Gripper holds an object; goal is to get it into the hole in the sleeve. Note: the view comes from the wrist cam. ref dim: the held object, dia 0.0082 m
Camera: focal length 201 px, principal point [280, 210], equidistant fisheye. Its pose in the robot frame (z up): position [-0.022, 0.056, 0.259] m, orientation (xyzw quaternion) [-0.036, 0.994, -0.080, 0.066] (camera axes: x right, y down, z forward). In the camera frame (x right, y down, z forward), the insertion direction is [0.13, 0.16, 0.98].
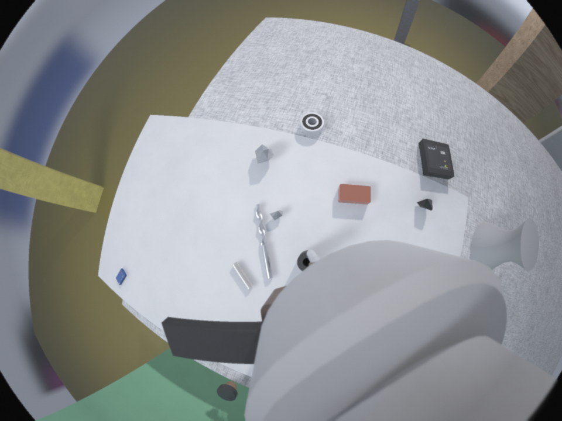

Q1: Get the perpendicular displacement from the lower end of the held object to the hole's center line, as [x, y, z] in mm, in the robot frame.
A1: [2.6, 9.6, 0.0]

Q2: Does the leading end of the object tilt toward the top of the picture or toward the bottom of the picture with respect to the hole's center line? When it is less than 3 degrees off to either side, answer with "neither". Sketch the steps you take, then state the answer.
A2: Leading end at [310, 253]
20 mm back along its center line: [313, 258]
If it were straight, that would be at [311, 254]
The difference has a component of 3.7 px toward the bottom of the picture
At about 1.17 px/mm, that's 3.7 / 1.17 = 3.2 mm
Its back end leans asin(3.2 / 20) = 9° that way, so its leading end points toward the top of the picture
Answer: Up

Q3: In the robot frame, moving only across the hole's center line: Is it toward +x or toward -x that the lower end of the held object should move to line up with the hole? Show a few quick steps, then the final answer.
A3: Move to the right ≈ -3.3 mm, along [-1.00, -0.08, 0.00]
Move toward the bottom of the picture ≈ 9.4 mm, along [-0.08, 1.00, 0.00]
x: -3.3 × -1.0 + 9.4 × -0.08 = 2.5 mm
Answer: +x

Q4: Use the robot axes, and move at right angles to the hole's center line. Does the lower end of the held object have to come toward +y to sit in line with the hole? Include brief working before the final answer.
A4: Move to the right ≈ -3.3 mm, along [-1.00, -0.08, 0.00]
Move toward the bottom of the picture ≈ 9.4 mm, along [-0.08, 1.00, 0.00]
y: -3.3 × -0.08 + 9.4 × 1.0 = 9.7 mm
Answer: Yes

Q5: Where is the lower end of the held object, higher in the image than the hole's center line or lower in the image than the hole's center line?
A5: Higher

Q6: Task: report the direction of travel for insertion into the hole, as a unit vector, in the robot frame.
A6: [0.00, 0.00, -1.00]

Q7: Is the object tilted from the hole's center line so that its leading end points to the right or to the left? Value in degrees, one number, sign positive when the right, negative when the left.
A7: -6

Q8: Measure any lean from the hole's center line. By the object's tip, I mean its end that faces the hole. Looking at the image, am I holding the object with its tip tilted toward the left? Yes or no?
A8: Yes

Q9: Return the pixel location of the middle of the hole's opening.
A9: [307, 262]

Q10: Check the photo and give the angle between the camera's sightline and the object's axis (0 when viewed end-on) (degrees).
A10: 14

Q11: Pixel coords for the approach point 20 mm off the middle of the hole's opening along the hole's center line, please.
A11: [307, 264]

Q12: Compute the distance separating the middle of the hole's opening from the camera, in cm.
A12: 20.6 cm

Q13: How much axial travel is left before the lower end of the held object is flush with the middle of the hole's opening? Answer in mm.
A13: Can't tell exactly when looking along the axis: about 0 to 21 mm. A look from the side would help.

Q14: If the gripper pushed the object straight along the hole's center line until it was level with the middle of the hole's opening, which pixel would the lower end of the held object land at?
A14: [310, 253]
